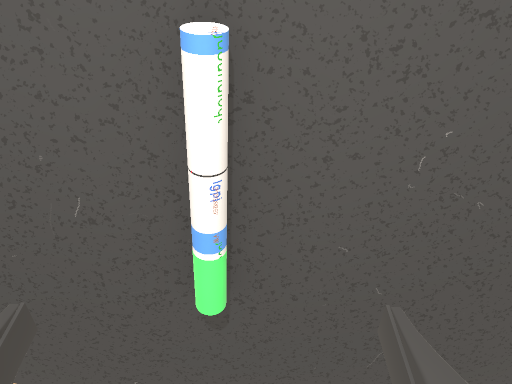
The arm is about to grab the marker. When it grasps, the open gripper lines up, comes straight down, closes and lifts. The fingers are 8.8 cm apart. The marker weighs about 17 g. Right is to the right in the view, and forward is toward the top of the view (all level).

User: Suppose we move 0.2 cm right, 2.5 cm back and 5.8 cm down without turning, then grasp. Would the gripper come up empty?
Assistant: Yes

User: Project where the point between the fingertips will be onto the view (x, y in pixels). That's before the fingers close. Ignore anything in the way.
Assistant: [230, 235]

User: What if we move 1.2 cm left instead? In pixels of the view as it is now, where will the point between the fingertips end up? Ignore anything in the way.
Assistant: [161, 317]

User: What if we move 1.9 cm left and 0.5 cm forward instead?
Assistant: [127, 305]
